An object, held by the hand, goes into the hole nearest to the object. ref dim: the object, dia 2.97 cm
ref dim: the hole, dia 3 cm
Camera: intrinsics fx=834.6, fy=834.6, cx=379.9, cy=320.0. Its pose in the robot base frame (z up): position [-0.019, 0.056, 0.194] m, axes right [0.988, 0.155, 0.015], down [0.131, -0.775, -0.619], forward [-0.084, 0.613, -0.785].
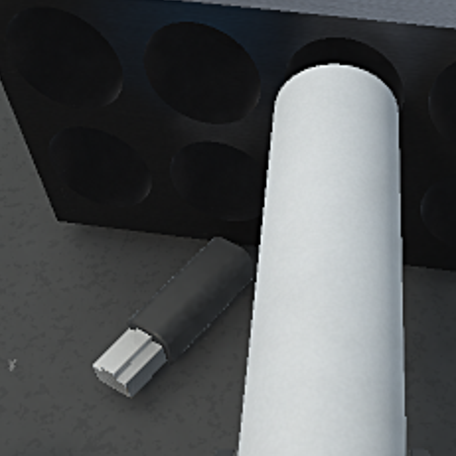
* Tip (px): [336, 115]
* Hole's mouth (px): [343, 91]
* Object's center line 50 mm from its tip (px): [329, 279]
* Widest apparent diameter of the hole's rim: 122 px
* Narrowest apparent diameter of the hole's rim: 98 px
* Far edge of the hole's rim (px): [330, 135]
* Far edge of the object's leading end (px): [323, 159]
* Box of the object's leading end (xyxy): [274, 64, 398, 160]
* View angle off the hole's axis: 38 degrees
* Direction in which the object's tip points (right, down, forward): [0.00, -0.82, 0.58]
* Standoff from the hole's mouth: 9 mm
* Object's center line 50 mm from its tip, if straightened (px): [290, 268]
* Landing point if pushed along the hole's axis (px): [343, 91]
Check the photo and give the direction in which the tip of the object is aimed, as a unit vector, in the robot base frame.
[-0.16, 0.99, 0.05]
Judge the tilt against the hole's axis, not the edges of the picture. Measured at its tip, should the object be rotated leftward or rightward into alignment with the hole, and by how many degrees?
Rightward, 10°
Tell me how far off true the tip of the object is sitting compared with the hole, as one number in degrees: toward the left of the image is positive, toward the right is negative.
10°
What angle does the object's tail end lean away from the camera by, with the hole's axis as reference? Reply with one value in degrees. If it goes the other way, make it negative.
1
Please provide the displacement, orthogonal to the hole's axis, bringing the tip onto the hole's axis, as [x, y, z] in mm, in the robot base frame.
[0.0, 0.0, 0.1]
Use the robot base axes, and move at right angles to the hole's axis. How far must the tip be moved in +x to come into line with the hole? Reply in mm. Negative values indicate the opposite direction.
0
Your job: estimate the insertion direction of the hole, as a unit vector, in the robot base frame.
[0.00, 1.00, 0.00]
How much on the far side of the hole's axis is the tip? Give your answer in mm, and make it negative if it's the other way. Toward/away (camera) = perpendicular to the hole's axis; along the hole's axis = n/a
0
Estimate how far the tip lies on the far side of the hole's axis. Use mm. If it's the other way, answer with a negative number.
0
